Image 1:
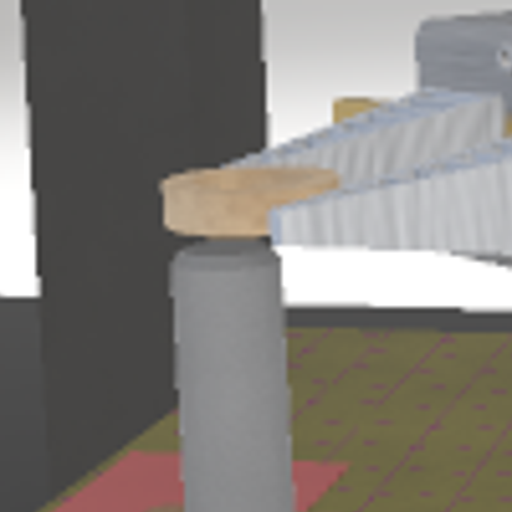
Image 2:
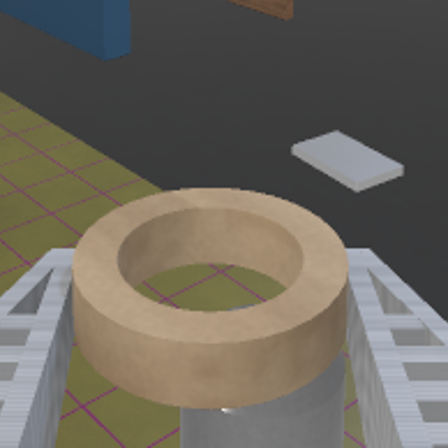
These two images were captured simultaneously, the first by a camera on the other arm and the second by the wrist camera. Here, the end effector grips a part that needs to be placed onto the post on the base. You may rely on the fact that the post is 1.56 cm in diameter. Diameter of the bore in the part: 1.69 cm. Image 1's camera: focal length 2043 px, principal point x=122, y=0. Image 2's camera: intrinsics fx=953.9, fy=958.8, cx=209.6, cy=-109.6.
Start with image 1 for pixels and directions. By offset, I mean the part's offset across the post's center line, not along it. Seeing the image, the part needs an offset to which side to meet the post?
The left
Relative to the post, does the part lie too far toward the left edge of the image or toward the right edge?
It lies too far toward the right edge.
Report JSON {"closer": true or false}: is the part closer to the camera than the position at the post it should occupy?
{"closer": true}
